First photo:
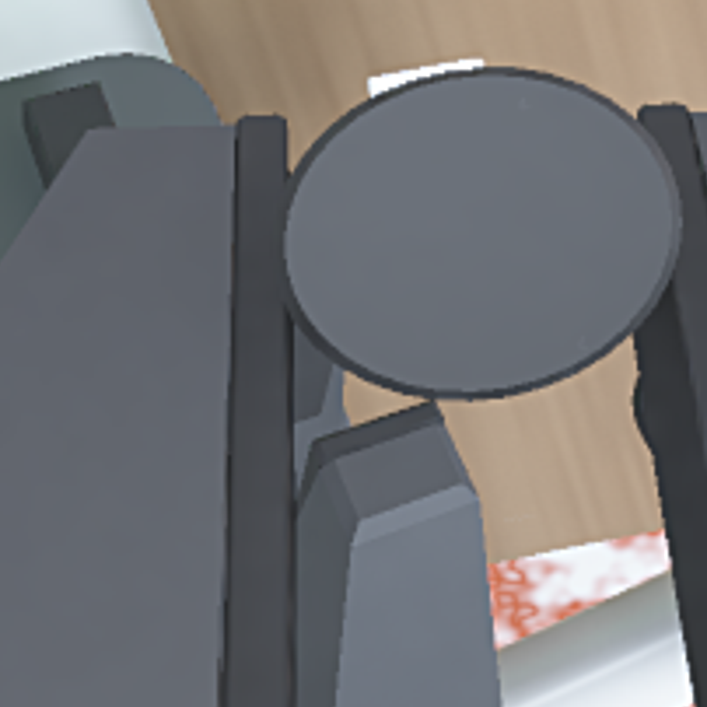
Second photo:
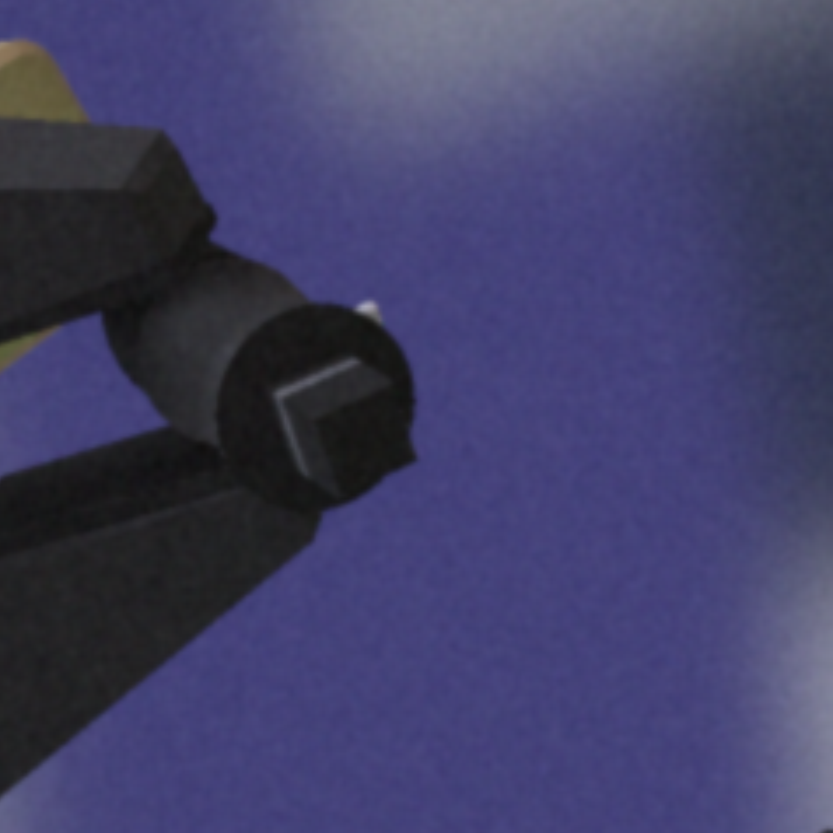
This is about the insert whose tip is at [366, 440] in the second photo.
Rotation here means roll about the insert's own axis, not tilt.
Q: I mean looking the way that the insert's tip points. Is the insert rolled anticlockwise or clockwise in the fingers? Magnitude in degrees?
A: anticlockwise, 8.4°
